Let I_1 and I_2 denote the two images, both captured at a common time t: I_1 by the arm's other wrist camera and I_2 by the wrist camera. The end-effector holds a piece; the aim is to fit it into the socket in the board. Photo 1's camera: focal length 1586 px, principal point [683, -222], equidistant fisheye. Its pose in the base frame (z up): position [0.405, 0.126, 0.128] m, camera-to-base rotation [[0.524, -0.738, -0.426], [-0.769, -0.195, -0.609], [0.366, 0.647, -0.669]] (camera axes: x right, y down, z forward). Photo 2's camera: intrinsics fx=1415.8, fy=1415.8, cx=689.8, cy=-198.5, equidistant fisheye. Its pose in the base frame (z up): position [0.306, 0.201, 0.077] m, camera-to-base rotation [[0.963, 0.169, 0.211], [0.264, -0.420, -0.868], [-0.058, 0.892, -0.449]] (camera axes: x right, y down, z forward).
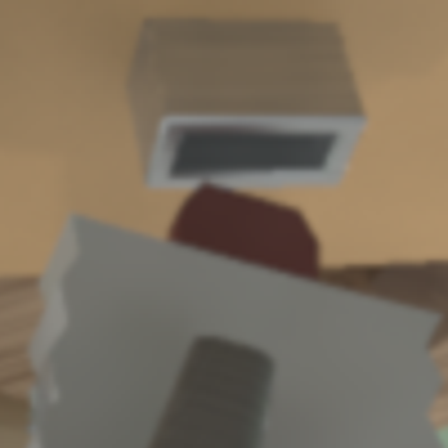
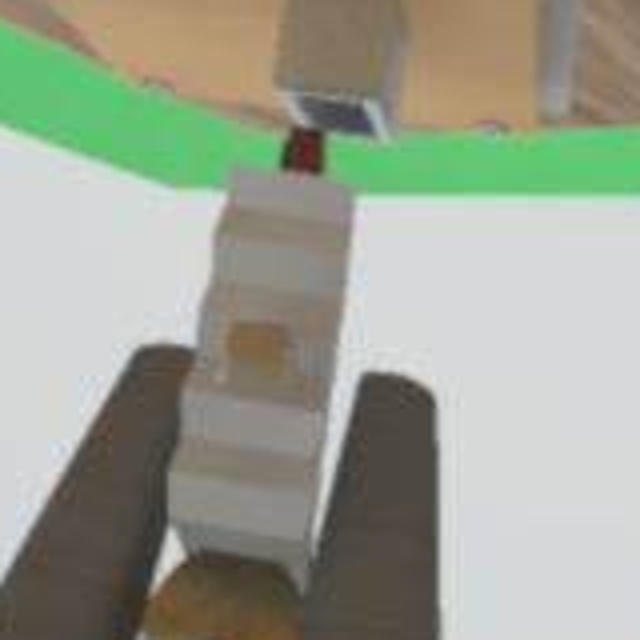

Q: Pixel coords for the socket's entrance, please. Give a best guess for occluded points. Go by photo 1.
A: [256, 156]
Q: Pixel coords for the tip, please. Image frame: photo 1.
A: [246, 204]
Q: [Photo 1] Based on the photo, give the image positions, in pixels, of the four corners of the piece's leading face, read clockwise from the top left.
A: [203, 180], [300, 208], [288, 227], [193, 199]
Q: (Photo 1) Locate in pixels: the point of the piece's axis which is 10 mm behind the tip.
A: [239, 298]
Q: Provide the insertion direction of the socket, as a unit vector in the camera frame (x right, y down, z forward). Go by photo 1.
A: [-0.37, -0.65, 0.67]
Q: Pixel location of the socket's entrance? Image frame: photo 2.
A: [337, 118]
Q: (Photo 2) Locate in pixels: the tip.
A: [308, 149]
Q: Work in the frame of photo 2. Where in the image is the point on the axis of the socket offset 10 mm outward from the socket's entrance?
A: [324, 221]
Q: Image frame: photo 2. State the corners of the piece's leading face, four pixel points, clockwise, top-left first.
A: [293, 124], [325, 129], [322, 172], [292, 167]
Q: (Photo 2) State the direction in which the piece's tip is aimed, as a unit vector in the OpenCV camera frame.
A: [0.01, -0.74, 0.68]
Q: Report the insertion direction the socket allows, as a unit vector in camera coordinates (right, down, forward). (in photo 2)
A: [0.06, -0.89, 0.45]
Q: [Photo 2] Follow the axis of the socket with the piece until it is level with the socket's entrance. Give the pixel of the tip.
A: [313, 112]
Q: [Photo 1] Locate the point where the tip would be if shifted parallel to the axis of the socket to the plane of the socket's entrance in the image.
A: [238, 171]
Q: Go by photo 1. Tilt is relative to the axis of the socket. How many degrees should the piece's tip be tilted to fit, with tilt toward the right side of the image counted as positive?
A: -15°
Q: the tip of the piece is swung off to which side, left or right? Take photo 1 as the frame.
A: right
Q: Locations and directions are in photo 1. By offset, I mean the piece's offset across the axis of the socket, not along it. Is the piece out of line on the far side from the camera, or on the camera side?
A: On the far side from the camera, 1.6 mm.
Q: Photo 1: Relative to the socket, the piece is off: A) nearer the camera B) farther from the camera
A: B
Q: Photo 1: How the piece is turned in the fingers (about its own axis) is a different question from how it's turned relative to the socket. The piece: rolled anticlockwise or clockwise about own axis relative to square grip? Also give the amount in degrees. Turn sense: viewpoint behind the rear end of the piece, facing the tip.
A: 16° clockwise
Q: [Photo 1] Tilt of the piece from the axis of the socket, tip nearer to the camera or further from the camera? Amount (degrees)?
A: 7° further
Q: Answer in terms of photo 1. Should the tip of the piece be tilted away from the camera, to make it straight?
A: No
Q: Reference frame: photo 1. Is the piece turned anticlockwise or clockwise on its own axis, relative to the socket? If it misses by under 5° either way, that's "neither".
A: clockwise
